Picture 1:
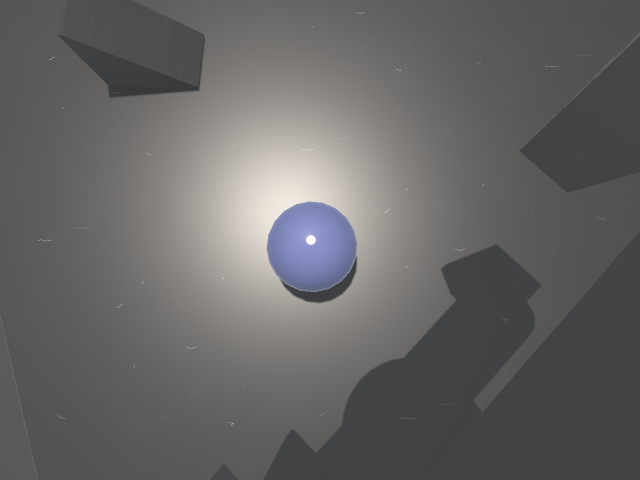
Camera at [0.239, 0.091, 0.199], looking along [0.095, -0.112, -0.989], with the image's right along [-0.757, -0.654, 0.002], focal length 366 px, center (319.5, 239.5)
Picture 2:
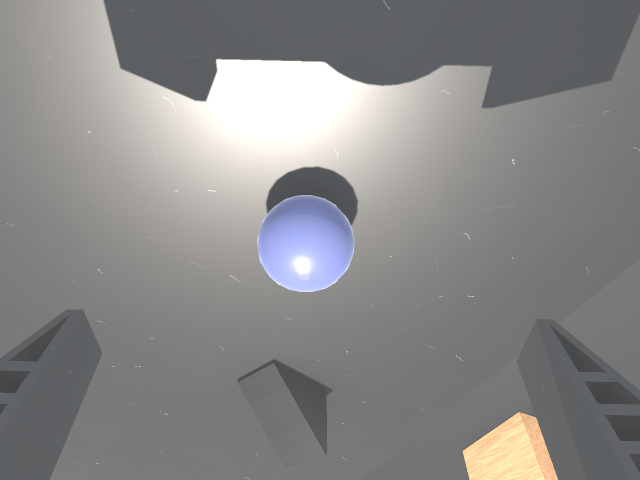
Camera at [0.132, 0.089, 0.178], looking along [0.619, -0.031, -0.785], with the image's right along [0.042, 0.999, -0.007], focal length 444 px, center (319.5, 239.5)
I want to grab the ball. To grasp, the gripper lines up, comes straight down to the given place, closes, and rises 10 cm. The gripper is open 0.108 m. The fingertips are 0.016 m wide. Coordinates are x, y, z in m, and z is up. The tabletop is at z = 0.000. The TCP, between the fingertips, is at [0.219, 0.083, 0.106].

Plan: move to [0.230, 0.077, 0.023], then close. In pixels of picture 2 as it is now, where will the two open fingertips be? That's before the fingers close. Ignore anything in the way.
[173, 191] and [434, 197]

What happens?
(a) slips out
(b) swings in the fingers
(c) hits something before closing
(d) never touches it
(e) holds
a
